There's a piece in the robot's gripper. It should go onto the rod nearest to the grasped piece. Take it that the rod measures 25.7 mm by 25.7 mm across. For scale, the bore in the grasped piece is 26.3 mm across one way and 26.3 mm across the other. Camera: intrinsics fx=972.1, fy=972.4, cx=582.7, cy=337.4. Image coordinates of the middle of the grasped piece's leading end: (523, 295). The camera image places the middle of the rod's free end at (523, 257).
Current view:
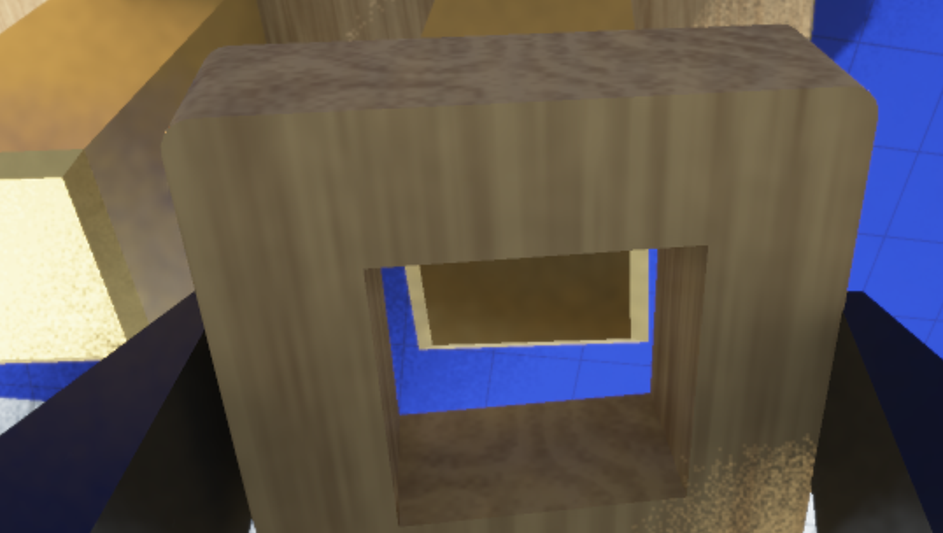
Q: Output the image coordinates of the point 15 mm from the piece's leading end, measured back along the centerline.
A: (541, 386)

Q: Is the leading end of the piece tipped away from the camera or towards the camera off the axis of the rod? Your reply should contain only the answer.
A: away

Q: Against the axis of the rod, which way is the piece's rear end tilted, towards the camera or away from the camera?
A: towards

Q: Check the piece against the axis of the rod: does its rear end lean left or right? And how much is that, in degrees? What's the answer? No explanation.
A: right, 8 deg

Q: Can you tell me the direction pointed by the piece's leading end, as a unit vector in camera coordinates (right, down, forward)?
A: [-0.15, -0.55, 0.82]

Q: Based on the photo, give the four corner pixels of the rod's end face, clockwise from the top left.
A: (402, 165), (628, 156), (630, 338), (432, 345)

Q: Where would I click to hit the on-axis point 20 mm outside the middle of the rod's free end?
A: (513, 379)

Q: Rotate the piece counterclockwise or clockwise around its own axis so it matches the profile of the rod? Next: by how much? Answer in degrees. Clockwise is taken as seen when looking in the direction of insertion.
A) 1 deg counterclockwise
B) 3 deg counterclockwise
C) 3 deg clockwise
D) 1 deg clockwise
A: B

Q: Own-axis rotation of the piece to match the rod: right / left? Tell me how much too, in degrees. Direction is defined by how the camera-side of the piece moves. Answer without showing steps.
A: left, 3 deg
